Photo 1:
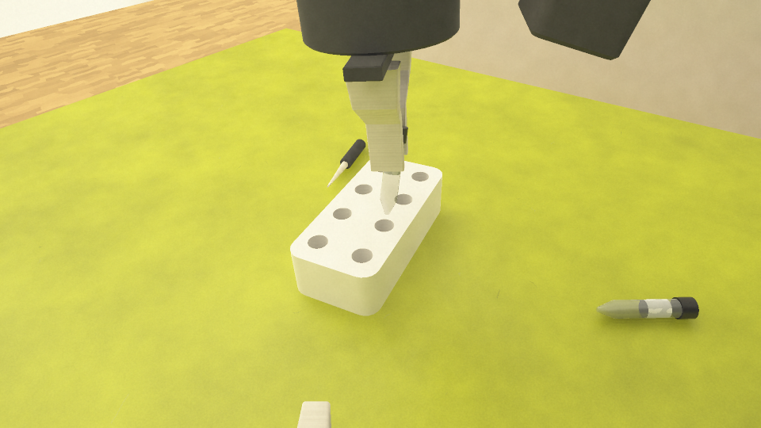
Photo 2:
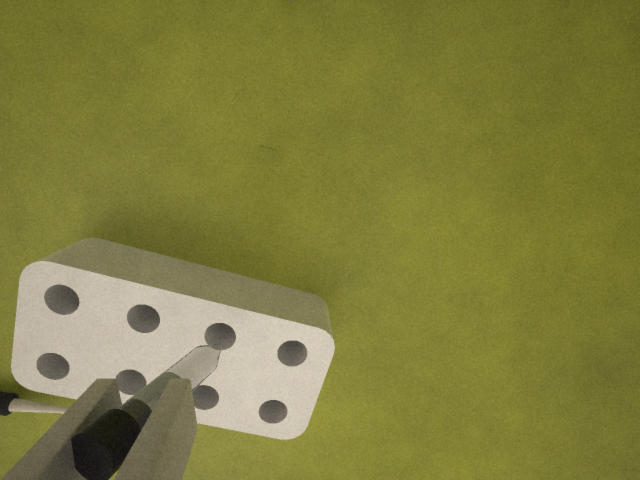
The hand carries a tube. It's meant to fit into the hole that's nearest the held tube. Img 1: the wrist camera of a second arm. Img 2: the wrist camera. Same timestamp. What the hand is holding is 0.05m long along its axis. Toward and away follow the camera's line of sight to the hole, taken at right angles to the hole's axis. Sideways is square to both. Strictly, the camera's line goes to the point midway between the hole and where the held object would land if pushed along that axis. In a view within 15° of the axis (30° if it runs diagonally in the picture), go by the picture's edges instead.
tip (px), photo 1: (386, 214)
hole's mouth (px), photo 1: (384, 225)
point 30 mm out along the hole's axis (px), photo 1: (382, 183)
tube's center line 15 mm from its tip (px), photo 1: (389, 189)
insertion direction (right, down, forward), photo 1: [0.03, 0.79, 0.61]
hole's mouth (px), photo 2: (220, 336)
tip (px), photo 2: (218, 347)
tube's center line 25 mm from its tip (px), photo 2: (170, 388)
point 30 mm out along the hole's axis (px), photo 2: (198, 391)
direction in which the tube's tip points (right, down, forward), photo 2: [0.26, -0.17, 0.95]
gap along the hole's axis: 9.9 mm
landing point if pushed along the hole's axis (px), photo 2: (224, 332)
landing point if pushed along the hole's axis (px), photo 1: (387, 227)
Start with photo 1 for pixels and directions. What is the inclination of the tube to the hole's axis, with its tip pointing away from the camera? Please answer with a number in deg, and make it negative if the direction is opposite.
-18
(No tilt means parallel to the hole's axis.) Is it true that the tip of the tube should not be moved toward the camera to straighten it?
Yes
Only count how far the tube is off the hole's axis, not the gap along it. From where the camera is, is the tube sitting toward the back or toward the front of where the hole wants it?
front
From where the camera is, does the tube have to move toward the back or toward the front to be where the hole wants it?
back
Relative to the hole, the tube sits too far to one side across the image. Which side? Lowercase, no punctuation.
right
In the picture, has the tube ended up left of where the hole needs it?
No
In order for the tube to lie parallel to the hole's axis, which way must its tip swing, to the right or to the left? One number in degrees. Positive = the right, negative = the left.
8
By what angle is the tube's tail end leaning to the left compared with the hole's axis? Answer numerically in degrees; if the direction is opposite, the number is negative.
-8
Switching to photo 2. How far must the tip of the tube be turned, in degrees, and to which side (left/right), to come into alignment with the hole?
19 degrees, left
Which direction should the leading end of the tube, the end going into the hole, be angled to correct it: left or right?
left
